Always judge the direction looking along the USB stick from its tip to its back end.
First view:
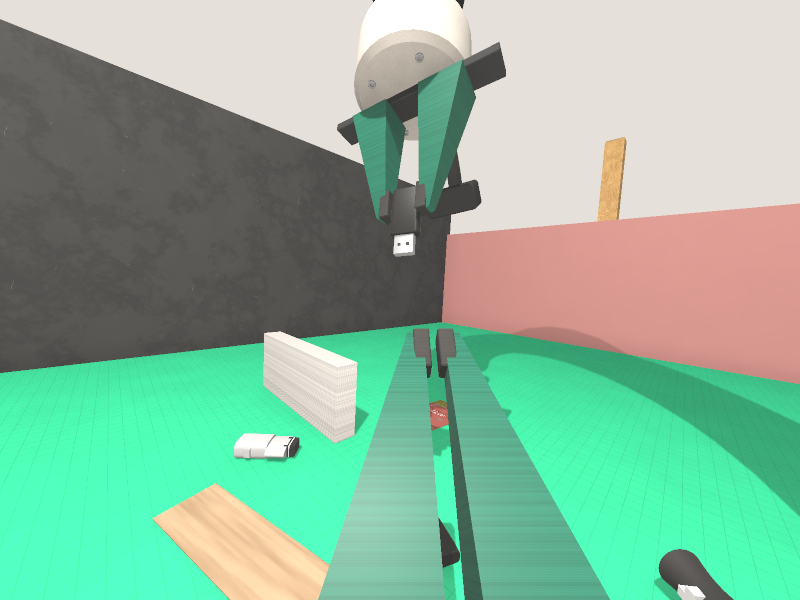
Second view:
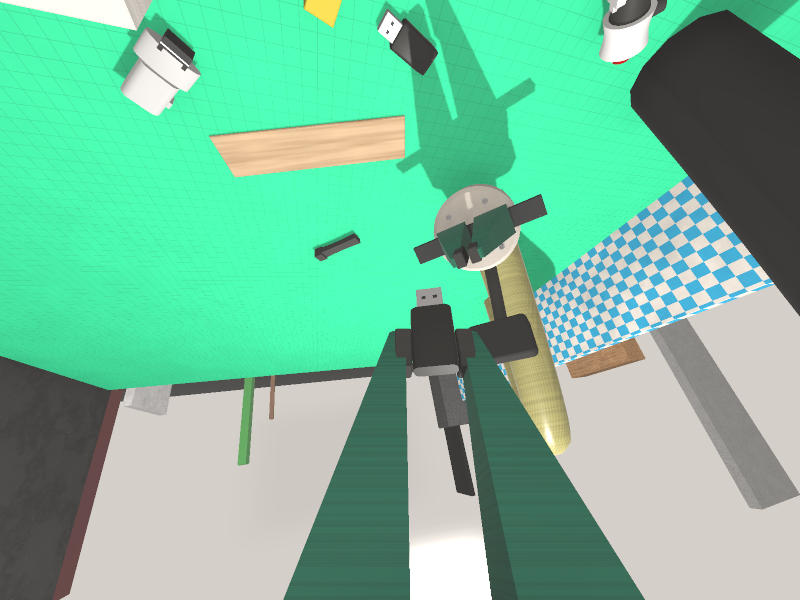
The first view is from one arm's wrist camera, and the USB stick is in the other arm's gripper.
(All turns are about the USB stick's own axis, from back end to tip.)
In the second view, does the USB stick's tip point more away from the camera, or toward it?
away

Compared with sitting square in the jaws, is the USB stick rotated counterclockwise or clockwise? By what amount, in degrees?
10.5 degrees clockwise
